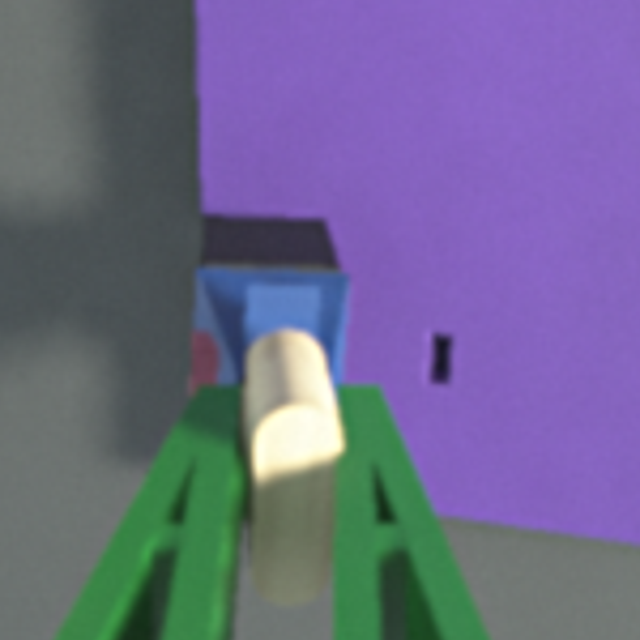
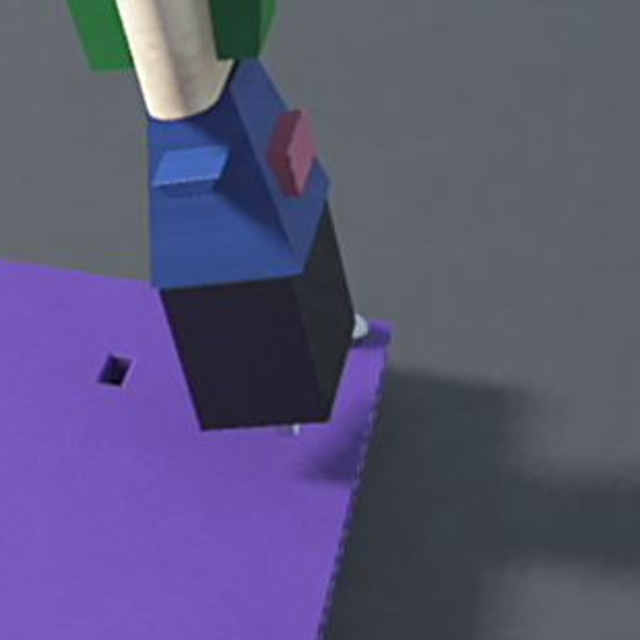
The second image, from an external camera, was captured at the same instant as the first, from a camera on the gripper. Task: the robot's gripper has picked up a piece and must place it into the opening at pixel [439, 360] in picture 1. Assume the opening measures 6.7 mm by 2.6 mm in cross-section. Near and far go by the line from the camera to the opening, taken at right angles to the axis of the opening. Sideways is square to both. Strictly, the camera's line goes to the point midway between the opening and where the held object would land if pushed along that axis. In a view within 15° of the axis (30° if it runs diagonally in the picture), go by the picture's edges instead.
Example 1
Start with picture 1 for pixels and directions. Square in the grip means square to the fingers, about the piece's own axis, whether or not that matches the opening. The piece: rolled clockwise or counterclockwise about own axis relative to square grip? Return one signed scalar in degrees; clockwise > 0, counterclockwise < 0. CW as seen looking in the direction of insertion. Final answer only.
4
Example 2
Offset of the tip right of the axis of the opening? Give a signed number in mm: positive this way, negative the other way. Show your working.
Tip at (258, 275), opening at (439, 360)
Gap along the axis ≈ 3.4 mm
Pushed straight in, it lands at (265, 263)
Its miss has a component of 198.2 px left
Scale that way ≈ 8.48 px/mm
Offset = 198.2 / 8.48 = 23.4 mm
Answer: -23.4
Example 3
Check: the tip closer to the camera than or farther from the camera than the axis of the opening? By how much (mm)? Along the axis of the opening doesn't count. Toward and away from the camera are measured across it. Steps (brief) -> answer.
Picture 1: tip at (258, 275), opening at (439, 360)
Picture 2: tip at (291, 419), opening at (116, 369)
Let g be the gap along the axis, d the offset away from picture 1's camera, and s the offset to the right in picture 1
s ≈ -23.4 mm
In picture 1 it looks -2.4 mm out along the axis: 0.5 g + 0.86 d + 0.11 s = -2.4
In picture 2 it looks -3.9 mm out along the axis: 0.87 g + 0.42 d + 0.26 s = -3.9
Solving: g = 3.4 mm, d = -1.7 mm
Answer: Closer, 1.7 mm
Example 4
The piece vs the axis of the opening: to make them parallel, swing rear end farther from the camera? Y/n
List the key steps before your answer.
Tip at (258, 275)
50 mm back along its center line: (287, 462)
If it were straight, that would be at (108, 515)
The difference has a component of 103.9 px closer to the camera
At about 9.04 px/mm, that's 103.9 / 9.04 = 11.5 mm
Its rear end leans asin(11.5 / 50) = 13° that way, so its tip points farther from the camera
Answer: Yes
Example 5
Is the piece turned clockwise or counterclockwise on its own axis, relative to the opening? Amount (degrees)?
Clockwise, 2 degrees
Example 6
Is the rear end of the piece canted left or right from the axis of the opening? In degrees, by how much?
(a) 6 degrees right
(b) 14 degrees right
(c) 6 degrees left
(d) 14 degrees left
b
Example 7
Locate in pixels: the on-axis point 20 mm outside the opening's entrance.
(407, 448)
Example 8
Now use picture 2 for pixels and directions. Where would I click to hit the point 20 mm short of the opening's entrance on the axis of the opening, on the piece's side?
(129, 209)
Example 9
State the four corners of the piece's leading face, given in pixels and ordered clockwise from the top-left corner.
(287, 402), (306, 401), (296, 436), (276, 438)
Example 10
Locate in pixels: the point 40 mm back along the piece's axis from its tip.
(202, 87)
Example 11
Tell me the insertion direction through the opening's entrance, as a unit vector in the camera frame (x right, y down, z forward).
[-0.04, 0.83, 0.56]
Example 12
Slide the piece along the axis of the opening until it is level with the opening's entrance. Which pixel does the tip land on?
(288, 446)
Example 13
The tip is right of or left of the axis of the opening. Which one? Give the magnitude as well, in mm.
Right, 19.7 mm
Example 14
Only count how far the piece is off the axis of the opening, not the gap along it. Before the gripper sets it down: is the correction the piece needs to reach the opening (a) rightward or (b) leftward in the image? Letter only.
b
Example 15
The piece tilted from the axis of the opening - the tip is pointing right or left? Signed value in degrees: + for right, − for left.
19
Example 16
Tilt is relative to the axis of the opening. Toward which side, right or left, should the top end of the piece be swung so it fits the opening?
right
